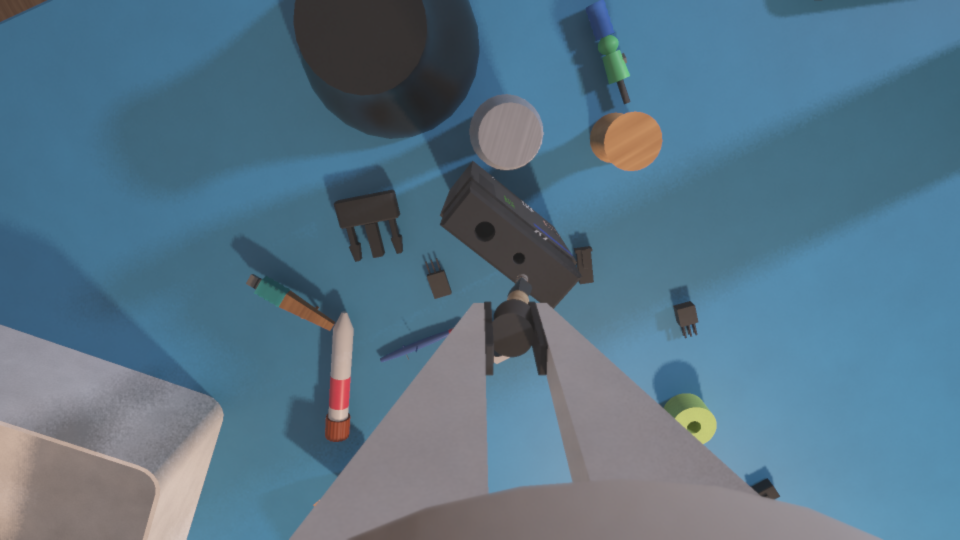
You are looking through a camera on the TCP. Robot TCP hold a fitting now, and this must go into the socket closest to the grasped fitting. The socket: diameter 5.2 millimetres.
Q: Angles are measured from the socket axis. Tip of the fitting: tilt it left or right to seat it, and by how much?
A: Left by 6°
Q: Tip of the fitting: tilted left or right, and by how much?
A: Right by 6°
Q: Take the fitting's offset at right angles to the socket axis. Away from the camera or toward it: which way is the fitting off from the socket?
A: away
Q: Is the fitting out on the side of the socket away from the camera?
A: Yes
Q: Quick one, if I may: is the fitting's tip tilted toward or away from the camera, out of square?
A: Away
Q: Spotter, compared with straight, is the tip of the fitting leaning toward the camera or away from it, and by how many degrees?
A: Away from the camera, 6°
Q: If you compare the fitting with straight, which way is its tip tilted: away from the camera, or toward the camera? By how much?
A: Away from the camera, 6 degrees
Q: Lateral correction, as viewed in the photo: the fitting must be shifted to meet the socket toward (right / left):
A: Right
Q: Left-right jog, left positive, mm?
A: -0.7 mm
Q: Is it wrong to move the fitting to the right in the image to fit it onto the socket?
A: No
